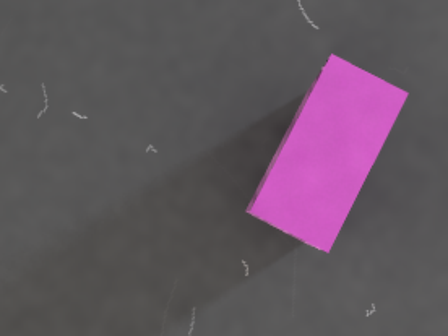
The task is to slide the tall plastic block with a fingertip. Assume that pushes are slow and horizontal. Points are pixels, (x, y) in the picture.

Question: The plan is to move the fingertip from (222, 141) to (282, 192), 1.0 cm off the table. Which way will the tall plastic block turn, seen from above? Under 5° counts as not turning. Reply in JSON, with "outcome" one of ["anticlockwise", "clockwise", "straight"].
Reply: {"outcome": "anticlockwise"}
